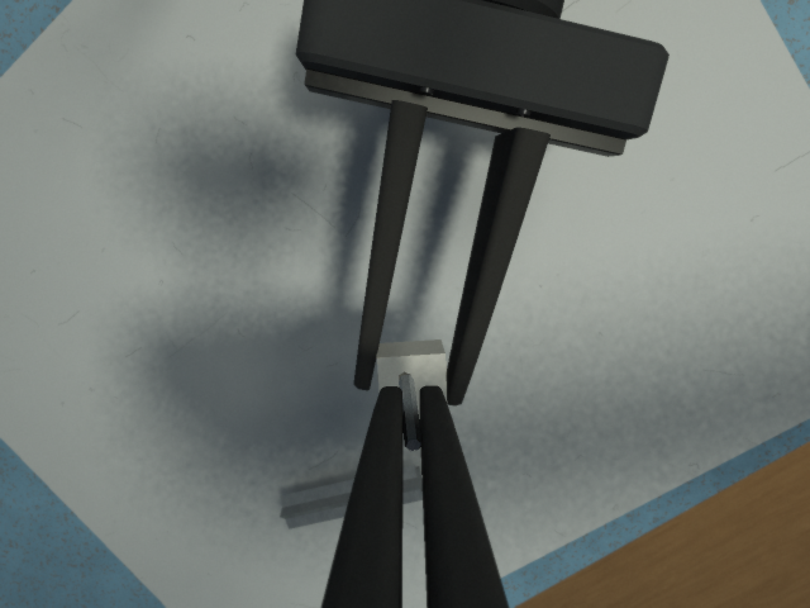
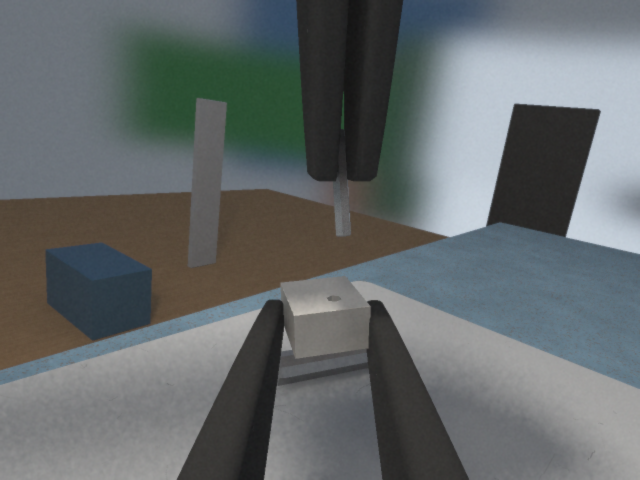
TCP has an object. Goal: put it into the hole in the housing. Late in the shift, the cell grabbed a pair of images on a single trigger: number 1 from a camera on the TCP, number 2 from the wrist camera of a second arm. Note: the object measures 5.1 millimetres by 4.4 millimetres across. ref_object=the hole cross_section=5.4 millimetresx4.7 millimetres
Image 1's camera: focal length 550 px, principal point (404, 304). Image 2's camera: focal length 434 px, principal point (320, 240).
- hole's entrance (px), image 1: (404, 378)
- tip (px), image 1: (406, 379)
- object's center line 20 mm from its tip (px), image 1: (410, 417)
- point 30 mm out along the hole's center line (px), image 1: (408, 415)
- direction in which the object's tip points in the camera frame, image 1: [-0.06, -0.44, 0.89]
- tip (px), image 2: (343, 235)
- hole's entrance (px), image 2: (334, 298)
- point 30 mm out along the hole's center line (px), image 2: (333, 215)
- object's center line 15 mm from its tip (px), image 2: (340, 187)
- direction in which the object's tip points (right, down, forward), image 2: [0.07, 0.99, 0.12]
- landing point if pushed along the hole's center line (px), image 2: (343, 311)
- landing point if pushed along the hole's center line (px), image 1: (402, 351)

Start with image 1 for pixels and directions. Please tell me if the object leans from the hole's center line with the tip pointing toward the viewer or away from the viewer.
toward

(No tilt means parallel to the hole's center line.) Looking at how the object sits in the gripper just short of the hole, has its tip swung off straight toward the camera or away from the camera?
Its tip has swung 10° toward the camera.

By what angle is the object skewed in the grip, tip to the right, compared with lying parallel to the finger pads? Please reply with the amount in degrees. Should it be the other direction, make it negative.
-4

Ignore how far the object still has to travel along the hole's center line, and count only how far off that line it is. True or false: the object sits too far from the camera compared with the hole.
False

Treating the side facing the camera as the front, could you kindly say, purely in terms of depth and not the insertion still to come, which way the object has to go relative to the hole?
Toward the back
